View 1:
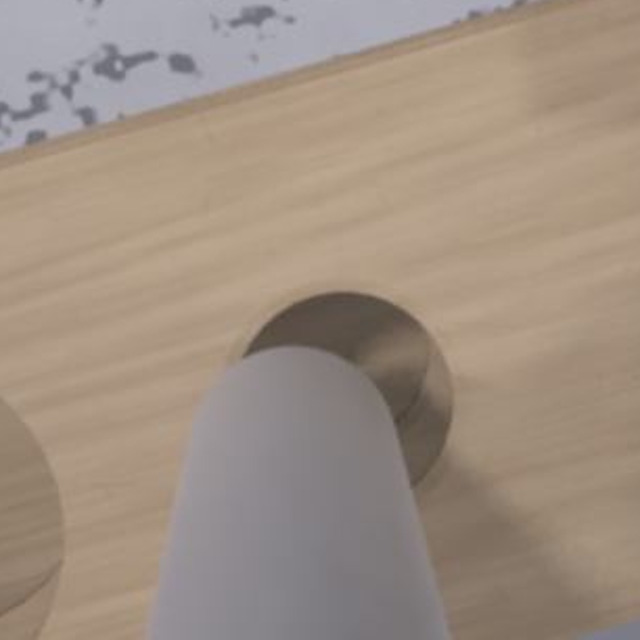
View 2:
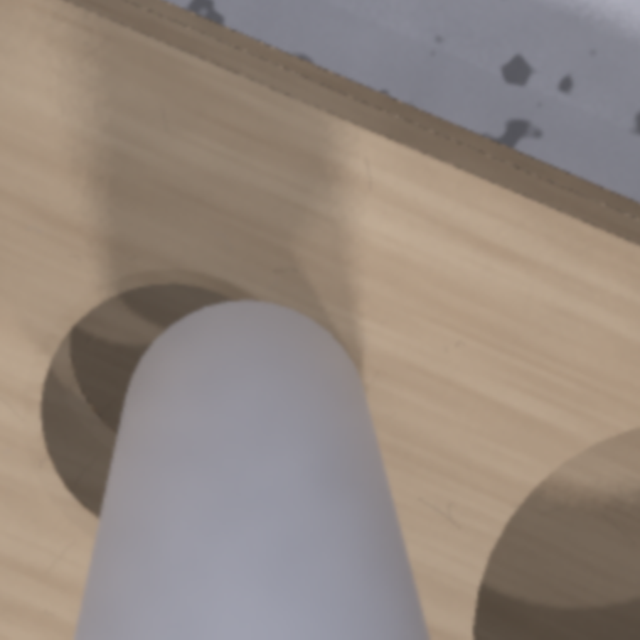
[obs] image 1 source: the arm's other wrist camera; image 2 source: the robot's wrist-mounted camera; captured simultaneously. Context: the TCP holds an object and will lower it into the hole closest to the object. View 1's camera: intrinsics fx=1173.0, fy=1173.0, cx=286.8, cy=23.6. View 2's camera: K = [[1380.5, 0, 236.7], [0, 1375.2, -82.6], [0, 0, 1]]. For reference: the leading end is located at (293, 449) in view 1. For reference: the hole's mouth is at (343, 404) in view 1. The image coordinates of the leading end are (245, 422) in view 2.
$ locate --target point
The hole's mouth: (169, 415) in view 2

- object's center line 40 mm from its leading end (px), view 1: (296, 595)
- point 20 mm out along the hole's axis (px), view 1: (354, 457)
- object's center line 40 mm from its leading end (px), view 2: (250, 594)
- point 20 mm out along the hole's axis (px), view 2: (157, 487)
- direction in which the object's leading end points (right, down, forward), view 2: [0.00, -0.02, 1.00]
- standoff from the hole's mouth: 1.9 mm
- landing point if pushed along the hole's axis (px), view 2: (246, 415)
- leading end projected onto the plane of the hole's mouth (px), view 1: (292, 444)
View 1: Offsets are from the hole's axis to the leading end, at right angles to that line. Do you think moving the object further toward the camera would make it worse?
No
